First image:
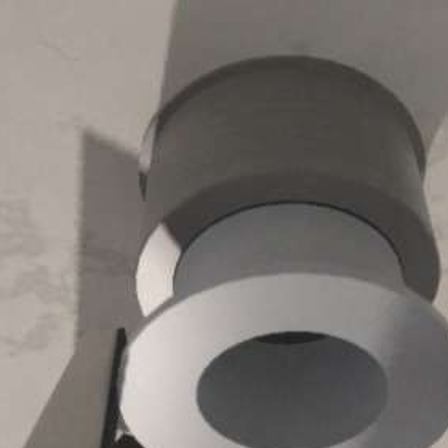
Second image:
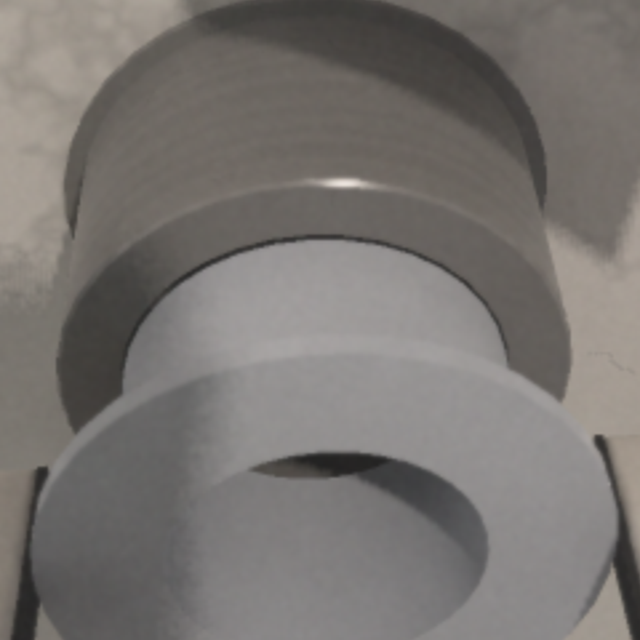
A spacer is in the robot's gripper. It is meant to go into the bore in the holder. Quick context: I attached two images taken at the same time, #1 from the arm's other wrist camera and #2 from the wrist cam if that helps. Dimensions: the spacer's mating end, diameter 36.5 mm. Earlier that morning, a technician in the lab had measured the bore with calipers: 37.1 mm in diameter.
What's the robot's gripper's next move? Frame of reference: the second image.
It's lined up and straight, so guide it straight in.
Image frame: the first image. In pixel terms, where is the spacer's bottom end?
x=288, y=288
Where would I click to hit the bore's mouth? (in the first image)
x=288, y=286
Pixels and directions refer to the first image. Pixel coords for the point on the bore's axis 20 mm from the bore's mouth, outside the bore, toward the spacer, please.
x=294, y=396
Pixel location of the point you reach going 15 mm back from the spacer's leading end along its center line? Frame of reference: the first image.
x=291, y=368
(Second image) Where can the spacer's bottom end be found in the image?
x=316, y=383
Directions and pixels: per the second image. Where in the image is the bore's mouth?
x=315, y=380
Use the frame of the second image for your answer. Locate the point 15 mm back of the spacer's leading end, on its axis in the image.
x=324, y=517
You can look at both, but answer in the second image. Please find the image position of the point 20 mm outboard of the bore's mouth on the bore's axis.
x=324, y=564
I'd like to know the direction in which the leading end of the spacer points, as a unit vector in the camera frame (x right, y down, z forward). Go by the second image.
[-0.05, -0.52, 0.85]
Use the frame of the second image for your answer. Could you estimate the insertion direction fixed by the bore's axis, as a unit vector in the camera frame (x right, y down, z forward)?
[-0.04, -0.52, 0.85]
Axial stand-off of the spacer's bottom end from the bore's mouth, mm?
0.4 mm
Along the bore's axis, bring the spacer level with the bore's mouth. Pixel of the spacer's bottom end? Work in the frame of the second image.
x=315, y=380
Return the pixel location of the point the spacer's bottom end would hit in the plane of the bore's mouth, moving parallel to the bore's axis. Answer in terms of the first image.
x=288, y=286
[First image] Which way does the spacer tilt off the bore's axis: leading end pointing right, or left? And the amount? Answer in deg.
right, 1 deg
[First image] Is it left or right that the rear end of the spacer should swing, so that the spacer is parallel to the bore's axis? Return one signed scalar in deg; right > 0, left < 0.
1
